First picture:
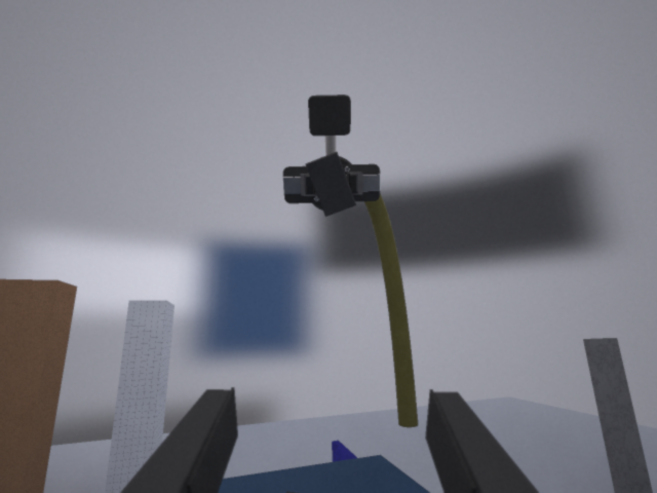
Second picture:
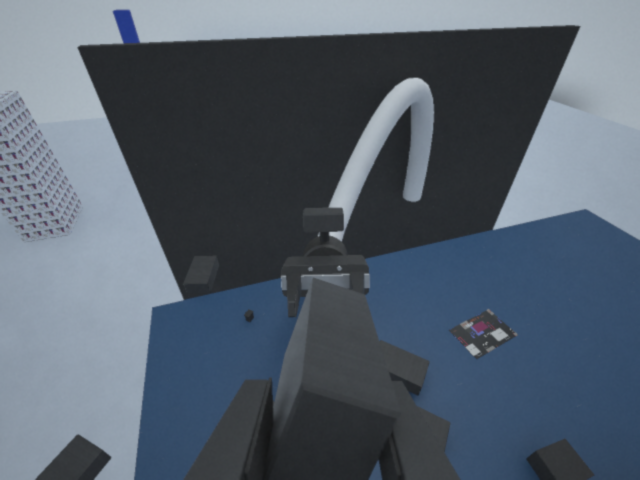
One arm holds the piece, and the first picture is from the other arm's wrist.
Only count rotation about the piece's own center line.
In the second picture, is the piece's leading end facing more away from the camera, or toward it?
away

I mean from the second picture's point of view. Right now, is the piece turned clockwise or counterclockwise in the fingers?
clockwise

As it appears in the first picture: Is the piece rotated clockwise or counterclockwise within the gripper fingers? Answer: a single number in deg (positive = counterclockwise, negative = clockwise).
19.0

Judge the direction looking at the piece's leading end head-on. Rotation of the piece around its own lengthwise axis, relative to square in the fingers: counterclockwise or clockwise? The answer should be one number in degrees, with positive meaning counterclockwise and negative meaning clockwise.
19.0

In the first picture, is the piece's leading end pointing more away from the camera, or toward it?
toward

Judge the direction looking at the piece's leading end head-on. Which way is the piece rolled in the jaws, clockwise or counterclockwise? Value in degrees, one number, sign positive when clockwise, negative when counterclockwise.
-19.0
